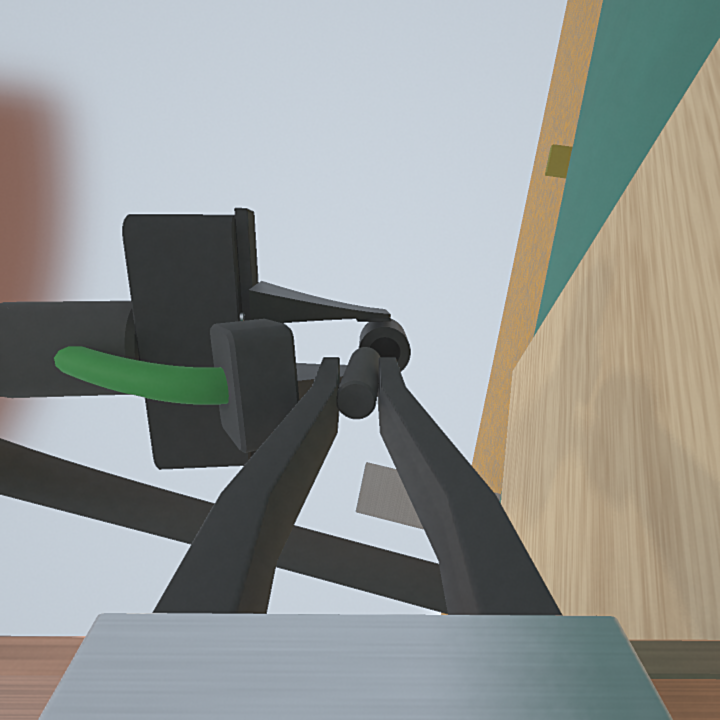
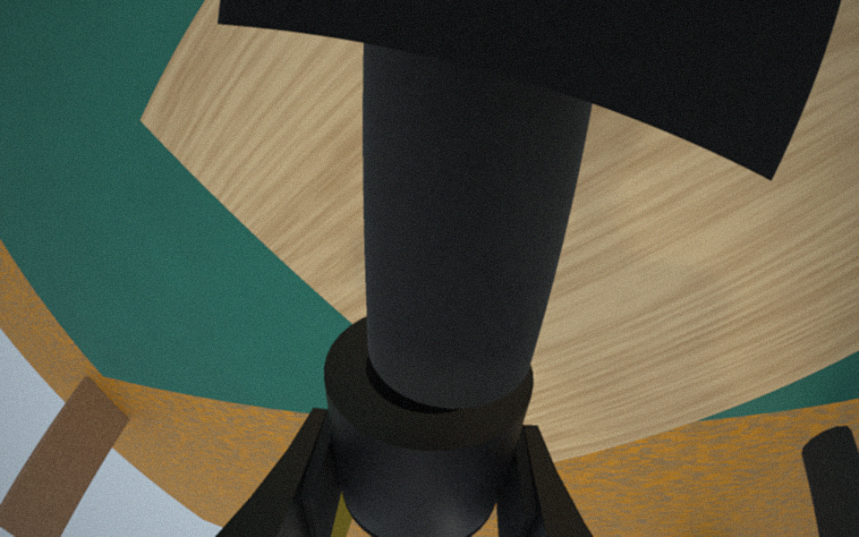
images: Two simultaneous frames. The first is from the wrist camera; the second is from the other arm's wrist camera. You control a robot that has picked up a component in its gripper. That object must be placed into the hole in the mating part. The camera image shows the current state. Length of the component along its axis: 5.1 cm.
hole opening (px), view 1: [384, 352]
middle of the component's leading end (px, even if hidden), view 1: [365, 361]
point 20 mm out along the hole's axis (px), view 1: [386, 364]
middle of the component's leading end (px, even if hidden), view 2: [449, 351]
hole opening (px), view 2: [429, 365]
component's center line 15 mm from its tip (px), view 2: [466, 199]
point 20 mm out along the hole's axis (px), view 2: [441, 212]
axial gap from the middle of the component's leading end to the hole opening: 11 mm
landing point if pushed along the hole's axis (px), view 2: [441, 424]
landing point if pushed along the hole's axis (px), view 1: [365, 356]
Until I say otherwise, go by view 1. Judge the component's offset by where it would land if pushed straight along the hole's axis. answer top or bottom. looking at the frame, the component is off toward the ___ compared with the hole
bottom
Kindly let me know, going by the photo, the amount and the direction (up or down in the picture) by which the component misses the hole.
Down, 2 mm
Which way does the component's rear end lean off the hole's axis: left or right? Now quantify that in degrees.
3.4° left
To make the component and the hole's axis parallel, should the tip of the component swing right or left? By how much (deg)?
3.4° left
